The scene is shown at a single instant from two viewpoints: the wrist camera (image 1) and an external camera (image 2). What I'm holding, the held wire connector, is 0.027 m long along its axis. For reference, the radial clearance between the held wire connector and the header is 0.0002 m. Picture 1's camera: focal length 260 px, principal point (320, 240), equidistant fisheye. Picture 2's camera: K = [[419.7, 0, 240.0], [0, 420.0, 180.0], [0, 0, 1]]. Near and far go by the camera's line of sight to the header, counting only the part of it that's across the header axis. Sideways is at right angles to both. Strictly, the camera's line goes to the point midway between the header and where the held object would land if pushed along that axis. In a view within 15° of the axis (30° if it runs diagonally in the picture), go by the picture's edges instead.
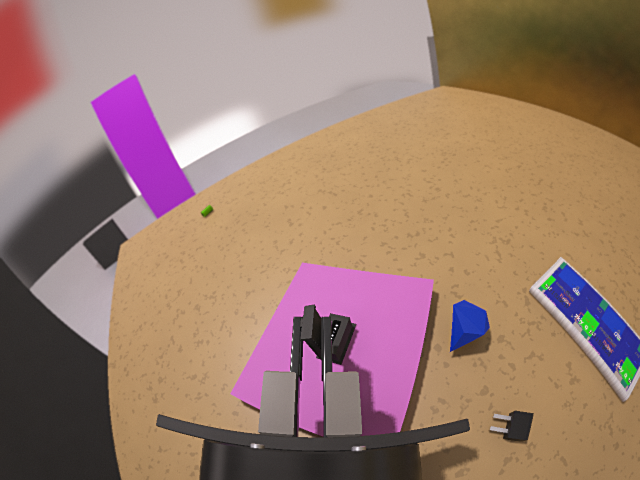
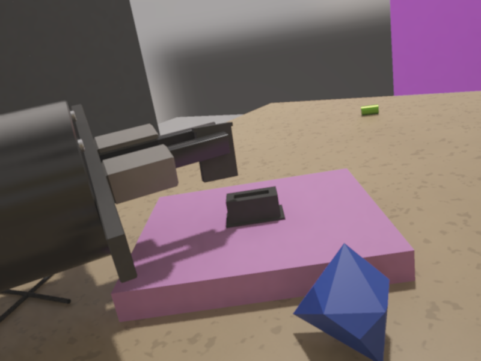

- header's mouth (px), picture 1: (332, 332)
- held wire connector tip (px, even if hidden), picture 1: (326, 346)
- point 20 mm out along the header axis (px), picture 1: (325, 317)
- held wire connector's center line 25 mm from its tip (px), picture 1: (309, 323)
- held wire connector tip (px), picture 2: (220, 178)
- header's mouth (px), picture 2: (251, 194)
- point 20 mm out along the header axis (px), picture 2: (245, 157)
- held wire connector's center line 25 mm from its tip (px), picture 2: (212, 129)
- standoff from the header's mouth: 12 mm
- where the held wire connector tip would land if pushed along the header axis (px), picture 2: (224, 201)
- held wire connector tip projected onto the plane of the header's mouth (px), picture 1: (330, 354)
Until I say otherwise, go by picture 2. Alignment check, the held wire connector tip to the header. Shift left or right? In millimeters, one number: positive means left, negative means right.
-14
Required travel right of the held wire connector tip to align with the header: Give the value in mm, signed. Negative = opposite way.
14
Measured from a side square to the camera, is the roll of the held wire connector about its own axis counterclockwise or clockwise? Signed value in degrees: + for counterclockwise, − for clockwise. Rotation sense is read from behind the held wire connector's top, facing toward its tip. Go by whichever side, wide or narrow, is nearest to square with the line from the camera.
15
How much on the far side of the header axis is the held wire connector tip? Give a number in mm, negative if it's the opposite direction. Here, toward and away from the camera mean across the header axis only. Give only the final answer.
-3
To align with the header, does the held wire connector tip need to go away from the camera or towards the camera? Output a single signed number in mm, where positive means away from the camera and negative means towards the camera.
3
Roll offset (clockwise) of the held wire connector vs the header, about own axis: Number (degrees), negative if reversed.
-20
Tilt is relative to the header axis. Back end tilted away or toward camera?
away
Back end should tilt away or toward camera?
toward
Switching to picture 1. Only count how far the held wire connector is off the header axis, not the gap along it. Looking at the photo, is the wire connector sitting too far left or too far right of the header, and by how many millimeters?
Too far left, 7 mm
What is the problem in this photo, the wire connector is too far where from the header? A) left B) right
A
